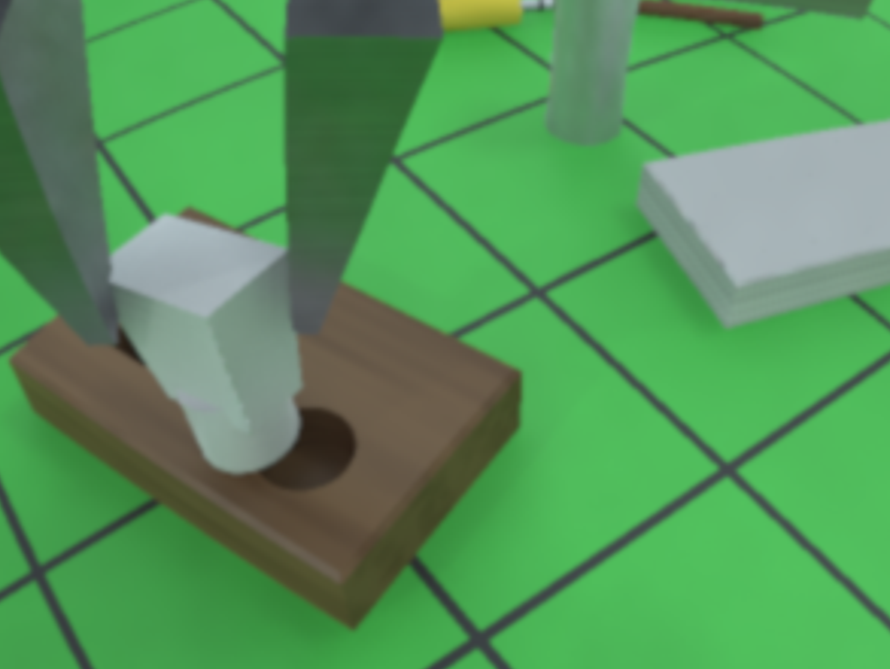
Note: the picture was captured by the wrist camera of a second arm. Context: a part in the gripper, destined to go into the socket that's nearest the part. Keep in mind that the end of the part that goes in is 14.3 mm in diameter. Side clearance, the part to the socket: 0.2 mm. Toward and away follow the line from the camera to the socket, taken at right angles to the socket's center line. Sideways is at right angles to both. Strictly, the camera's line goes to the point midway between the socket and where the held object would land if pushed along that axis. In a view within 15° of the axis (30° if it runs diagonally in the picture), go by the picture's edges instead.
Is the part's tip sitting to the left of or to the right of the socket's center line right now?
Left
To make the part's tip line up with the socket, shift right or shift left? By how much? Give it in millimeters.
Right, 6.8 mm
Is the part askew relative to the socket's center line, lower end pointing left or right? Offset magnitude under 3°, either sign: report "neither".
Right
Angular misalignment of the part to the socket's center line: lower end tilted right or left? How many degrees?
Right, 5°
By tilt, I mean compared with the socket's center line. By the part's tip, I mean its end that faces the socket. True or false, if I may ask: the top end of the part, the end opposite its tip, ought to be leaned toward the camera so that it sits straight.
True
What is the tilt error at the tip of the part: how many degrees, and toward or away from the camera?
10° toward the camera
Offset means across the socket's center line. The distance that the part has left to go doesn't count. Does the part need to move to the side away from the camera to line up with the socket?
No
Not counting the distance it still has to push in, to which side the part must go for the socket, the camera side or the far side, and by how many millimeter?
To the camera side, 3.1 mm.
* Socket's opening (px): (304, 447)
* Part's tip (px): (252, 436)
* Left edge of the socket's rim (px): (254, 461)
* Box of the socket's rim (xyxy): [253, 406, 356, 491]
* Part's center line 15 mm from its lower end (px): (218, 354)
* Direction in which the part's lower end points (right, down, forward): [0.04, 0.69, 0.73]
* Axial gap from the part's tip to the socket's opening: 1.5 mm
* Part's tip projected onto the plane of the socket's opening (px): (254, 443)
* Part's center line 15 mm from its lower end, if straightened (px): (231, 364)
